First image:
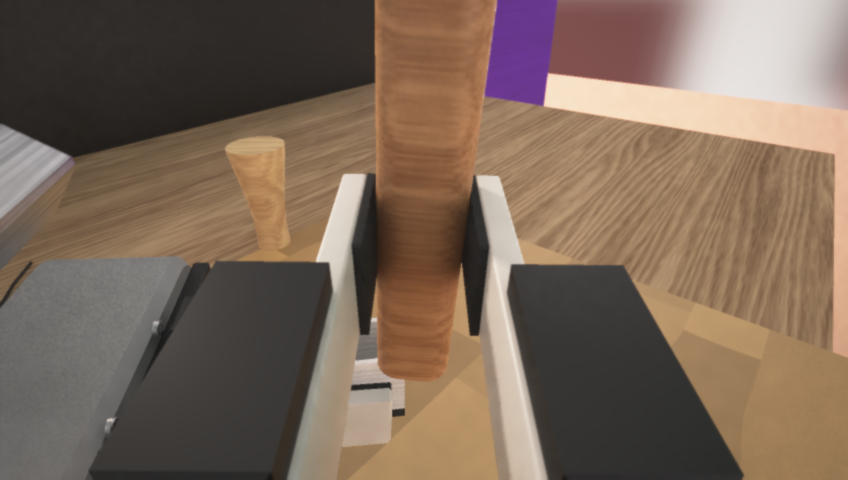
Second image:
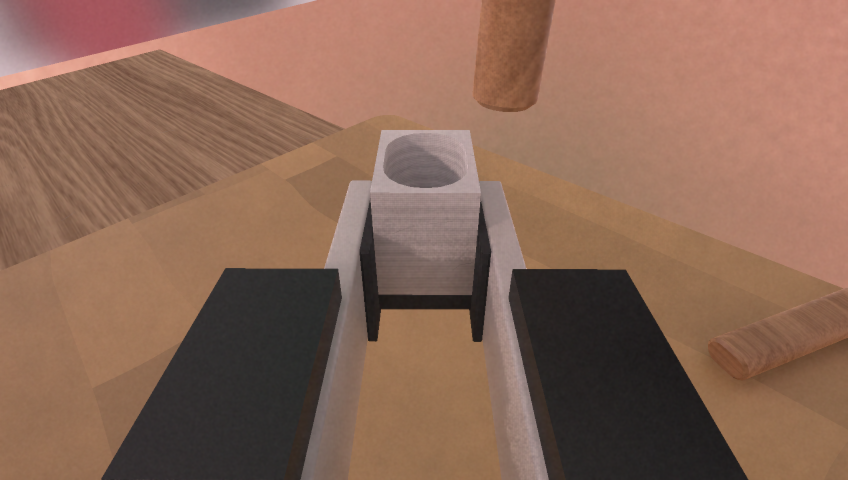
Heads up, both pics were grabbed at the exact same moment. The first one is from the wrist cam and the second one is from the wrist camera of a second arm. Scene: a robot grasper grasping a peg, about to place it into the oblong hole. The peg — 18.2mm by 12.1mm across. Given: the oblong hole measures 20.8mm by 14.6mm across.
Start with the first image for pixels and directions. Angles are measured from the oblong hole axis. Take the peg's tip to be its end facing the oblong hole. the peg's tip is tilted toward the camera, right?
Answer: no
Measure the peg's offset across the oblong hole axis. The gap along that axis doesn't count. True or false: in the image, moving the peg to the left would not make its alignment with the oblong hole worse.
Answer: True
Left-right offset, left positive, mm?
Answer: -13.8 mm
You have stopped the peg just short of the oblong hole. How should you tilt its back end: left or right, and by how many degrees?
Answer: Left, 2°
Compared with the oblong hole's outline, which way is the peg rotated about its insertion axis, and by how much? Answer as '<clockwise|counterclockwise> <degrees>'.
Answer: clockwise 12
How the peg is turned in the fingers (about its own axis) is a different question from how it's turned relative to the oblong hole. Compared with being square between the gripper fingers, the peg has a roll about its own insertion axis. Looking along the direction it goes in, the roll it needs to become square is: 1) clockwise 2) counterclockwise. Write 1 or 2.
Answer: 2
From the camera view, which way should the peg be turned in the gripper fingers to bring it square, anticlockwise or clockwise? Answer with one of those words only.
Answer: anticlockwise
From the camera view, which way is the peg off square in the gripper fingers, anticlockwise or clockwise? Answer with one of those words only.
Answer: clockwise
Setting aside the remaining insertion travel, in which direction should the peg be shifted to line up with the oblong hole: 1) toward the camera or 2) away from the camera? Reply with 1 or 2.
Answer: 2
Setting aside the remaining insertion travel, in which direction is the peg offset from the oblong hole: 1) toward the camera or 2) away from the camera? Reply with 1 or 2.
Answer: 1
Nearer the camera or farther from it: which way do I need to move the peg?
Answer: Farther from it.
